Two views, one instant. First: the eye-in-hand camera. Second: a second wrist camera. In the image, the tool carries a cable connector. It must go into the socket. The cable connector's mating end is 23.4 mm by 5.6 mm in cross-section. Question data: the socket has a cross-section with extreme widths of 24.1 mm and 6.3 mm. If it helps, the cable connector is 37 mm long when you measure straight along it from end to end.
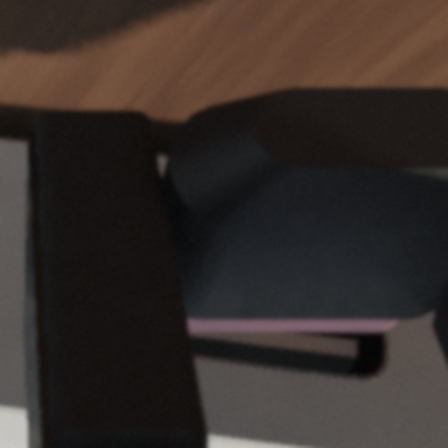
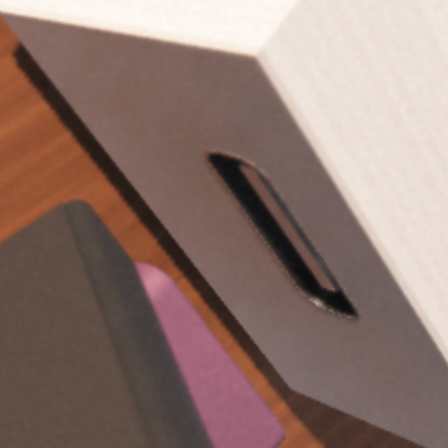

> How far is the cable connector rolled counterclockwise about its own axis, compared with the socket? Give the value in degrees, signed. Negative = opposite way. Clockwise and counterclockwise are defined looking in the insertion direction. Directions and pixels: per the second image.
9
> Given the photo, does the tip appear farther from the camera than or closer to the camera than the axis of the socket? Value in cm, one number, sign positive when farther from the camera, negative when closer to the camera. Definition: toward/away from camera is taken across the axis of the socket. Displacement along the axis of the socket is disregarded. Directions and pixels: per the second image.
-0.1
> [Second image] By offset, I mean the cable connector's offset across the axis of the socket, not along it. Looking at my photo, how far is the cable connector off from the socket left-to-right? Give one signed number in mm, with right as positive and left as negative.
+1 mm
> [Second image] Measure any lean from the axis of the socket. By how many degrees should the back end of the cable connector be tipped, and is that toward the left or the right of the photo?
4°, toward the right.
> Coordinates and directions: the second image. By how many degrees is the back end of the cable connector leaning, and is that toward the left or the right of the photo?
4°, toward the left.
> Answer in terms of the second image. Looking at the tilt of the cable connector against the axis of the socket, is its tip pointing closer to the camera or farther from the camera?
farther
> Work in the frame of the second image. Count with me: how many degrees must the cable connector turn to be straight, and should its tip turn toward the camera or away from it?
4 degrees, toward the camera.
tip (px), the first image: [273, 303]
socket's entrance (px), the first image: [264, 334]
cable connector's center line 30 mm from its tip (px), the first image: [349, 169]
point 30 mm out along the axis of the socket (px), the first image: [295, 220]
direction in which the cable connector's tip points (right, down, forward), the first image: [0.00, 0.44, 0.90]
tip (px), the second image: [211, 351]
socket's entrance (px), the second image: [284, 238]
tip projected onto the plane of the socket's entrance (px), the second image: [294, 242]
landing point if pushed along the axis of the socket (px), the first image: [262, 344]
